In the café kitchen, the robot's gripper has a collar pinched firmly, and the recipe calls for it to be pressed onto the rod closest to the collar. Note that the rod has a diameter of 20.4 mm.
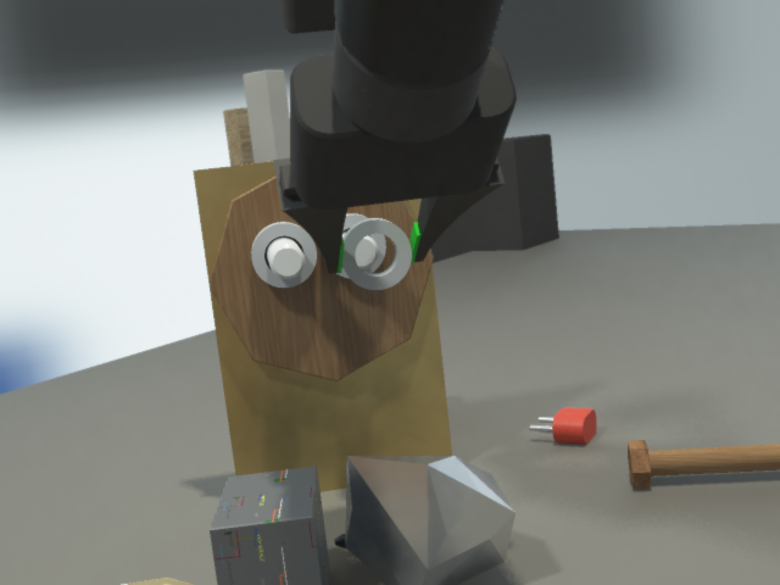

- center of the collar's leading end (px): (374, 252)
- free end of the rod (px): (361, 252)
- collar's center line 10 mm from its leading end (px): (376, 254)
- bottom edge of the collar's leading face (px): (374, 287)
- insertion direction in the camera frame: [-0.16, -0.13, 0.98]
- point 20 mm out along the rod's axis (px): (366, 256)
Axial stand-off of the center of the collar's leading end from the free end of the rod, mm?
Hard to tell when looking along the axis: probably 0 to 27 mm. A side view would help.
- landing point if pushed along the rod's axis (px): (371, 250)
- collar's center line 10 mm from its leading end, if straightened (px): (376, 254)
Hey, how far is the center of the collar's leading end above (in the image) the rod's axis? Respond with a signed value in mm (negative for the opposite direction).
0.8
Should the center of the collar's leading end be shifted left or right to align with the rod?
left
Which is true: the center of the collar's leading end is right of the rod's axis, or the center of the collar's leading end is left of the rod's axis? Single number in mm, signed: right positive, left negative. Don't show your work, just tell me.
5.8
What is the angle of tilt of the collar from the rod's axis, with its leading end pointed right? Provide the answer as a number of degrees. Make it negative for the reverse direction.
2
